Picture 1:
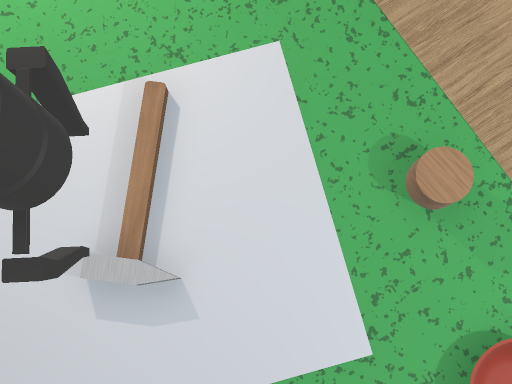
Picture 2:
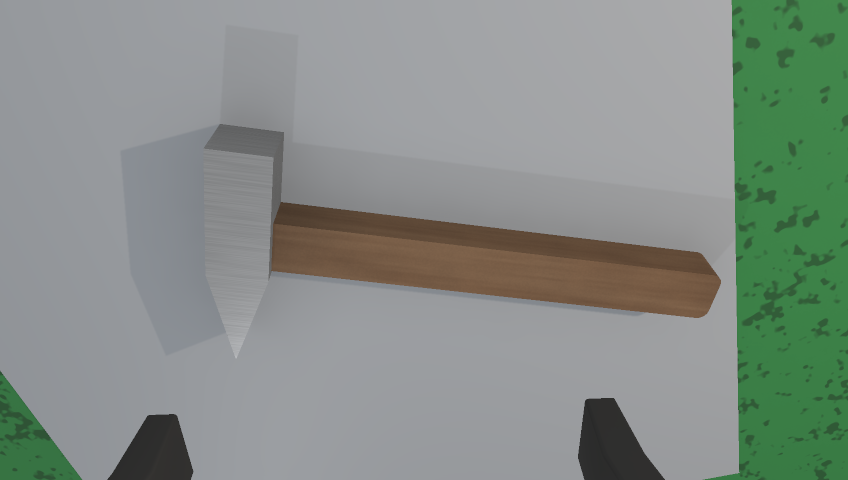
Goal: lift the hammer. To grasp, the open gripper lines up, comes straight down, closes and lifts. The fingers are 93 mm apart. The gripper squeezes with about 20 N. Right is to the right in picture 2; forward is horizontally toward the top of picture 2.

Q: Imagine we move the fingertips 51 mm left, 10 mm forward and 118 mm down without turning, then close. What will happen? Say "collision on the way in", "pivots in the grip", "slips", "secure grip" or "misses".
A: secure grip

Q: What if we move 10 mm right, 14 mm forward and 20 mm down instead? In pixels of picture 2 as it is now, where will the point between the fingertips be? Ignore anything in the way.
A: (423, 337)

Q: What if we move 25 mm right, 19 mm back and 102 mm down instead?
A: (457, 267)

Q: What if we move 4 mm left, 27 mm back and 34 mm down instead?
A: (375, 413)

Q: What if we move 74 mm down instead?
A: (390, 267)

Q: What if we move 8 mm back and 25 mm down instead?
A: (387, 389)

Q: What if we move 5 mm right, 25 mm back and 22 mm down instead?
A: (407, 440)

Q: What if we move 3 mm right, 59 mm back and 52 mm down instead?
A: (400, 445)
